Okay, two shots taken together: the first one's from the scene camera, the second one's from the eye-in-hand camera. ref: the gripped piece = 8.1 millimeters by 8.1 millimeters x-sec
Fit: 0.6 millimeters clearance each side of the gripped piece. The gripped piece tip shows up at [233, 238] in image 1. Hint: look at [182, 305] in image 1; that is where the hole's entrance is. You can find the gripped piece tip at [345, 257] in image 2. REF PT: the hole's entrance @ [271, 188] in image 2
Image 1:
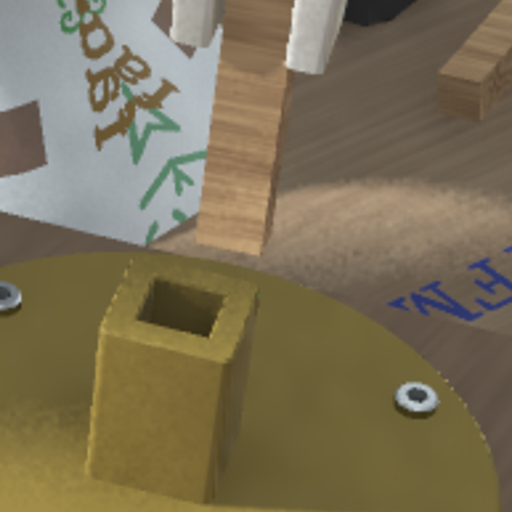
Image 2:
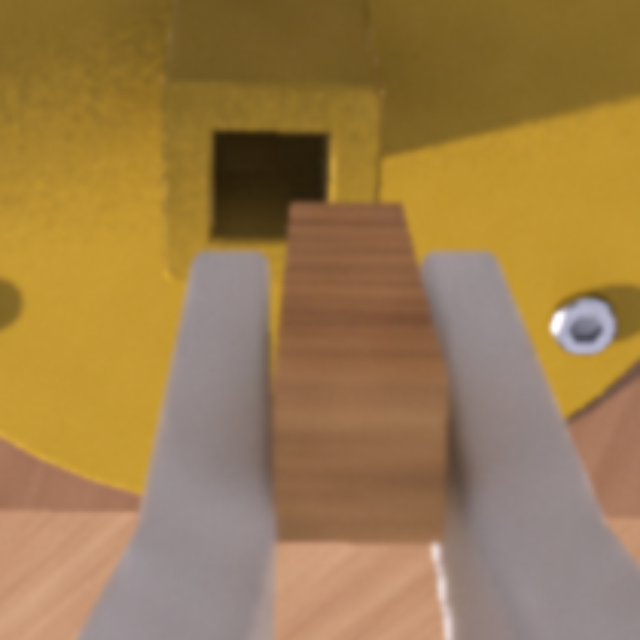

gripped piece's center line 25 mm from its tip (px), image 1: [260, 40]
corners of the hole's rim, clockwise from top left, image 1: [155, 276], [225, 293], [208, 336], [137, 318]
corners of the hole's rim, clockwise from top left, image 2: [213, 132], [331, 134], [327, 241], [212, 240]
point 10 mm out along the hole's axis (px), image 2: [272, 242]
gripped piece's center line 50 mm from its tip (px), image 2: [358, 442]
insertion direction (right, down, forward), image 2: [0.00, -0.45, 0.89]
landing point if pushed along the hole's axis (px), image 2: [338, 190]
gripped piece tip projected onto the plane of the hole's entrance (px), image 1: [222, 316]
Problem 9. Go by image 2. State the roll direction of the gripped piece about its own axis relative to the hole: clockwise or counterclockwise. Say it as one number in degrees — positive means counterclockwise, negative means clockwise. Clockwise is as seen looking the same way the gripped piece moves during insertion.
1
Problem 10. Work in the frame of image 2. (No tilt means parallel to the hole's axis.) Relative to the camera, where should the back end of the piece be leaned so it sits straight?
Away from the camera
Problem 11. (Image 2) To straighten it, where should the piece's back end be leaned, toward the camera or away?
It should be leaned away from the camera.
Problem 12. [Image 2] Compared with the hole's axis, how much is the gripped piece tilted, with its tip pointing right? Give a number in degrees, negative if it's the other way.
1
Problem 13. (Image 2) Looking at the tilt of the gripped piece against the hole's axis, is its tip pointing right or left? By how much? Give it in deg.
right, 1 degree
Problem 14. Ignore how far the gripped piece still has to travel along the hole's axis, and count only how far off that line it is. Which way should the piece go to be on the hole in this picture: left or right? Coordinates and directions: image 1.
left
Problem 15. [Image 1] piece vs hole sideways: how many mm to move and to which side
5.2 mm, left
